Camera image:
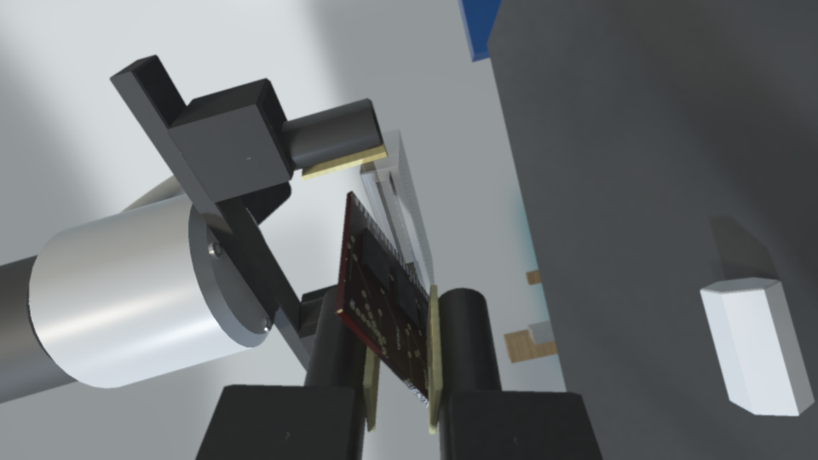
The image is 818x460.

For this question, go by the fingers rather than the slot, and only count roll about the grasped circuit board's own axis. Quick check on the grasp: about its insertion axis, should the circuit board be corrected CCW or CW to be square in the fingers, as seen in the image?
CW
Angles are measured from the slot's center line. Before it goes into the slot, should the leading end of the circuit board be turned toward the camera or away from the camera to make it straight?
toward
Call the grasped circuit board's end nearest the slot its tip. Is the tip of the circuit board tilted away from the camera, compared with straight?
Yes
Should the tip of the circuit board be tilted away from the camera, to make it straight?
No
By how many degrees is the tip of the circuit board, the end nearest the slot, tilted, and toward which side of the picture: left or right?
3° to the left
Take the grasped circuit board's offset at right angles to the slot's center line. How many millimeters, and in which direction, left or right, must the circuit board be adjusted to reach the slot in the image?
2 mm, right
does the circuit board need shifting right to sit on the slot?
yes
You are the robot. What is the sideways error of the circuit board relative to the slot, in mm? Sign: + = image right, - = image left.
-2 mm
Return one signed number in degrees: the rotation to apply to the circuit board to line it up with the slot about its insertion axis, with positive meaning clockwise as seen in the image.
15
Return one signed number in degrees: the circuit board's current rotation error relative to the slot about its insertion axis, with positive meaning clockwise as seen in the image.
-15
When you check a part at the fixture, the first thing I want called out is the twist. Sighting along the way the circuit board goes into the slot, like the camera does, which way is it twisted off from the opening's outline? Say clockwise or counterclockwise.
counterclockwise
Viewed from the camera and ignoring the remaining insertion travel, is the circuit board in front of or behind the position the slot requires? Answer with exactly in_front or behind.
in_front
